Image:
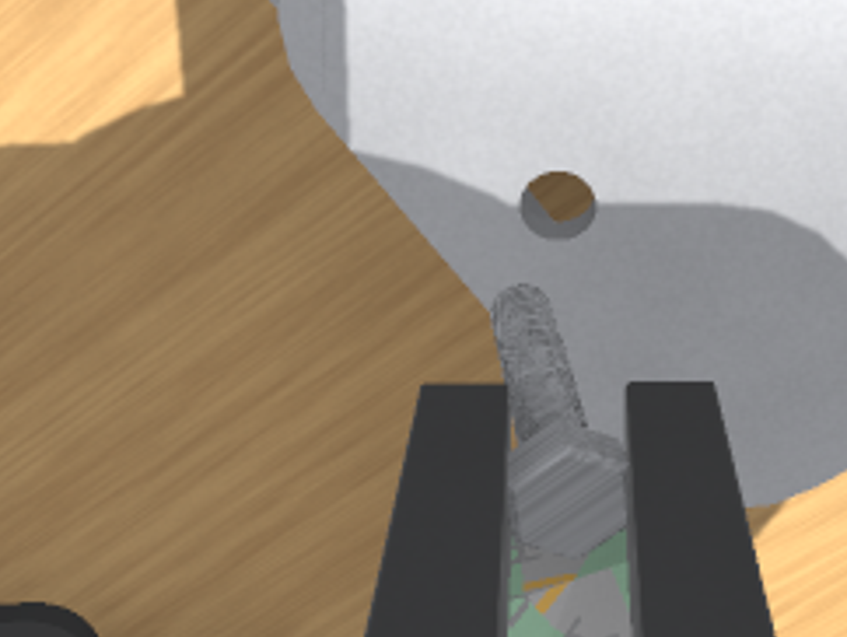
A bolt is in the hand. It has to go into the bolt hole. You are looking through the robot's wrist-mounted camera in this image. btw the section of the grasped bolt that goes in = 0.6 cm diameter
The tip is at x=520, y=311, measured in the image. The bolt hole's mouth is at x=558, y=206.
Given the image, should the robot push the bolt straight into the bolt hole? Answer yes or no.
No. Swing the bolt's tail end 8° left and 3° farther from the camera, pivoting on its tip. Shift the bolt 3.3 mm right and 7.0 mm closer to the camera. Then slide it straight in.
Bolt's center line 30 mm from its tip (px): x=565, y=486
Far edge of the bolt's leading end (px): x=520, y=338
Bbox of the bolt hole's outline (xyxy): [519, 171, 596, 240]
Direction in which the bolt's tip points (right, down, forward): [-0.14, -0.47, 0.87]
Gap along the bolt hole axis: 7.8 mm
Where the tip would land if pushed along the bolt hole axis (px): x=522, y=270
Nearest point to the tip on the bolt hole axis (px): x=558, y=244
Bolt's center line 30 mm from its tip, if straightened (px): x=513, y=505
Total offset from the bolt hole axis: 7.8 mm
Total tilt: 8°
